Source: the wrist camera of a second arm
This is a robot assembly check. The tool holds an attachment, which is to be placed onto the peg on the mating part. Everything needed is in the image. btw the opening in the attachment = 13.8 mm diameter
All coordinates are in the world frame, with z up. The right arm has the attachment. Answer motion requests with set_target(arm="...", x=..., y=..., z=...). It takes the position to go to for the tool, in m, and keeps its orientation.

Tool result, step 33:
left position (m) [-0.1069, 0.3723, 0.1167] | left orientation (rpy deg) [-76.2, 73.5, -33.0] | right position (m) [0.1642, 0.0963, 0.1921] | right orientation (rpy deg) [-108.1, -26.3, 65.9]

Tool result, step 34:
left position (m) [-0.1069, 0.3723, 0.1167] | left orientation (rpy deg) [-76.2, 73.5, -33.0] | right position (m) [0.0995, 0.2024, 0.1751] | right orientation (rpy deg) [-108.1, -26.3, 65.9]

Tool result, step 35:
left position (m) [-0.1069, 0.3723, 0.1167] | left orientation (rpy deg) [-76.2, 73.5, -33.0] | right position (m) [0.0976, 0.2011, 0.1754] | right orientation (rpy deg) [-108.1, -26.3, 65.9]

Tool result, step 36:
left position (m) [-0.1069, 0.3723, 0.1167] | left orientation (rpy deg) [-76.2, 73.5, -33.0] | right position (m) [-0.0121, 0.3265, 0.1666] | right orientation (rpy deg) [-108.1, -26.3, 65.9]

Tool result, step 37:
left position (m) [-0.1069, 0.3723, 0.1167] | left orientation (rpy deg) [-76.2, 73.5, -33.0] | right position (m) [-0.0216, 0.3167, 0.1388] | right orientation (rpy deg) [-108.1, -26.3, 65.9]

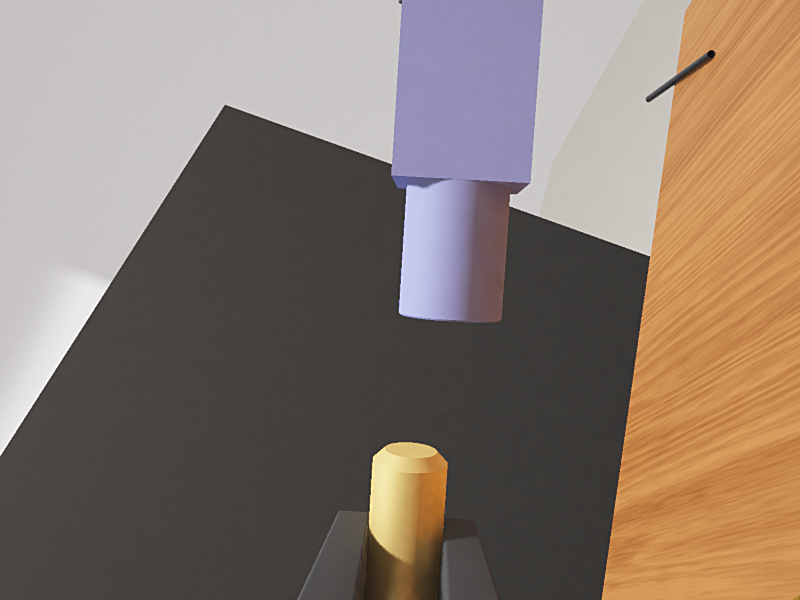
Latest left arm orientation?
[-76.2, 73.5, -33.0]
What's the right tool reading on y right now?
0.3167
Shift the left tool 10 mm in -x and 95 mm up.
set_target(arm="left", x=-0.1169, y=0.3723, z=0.2117)
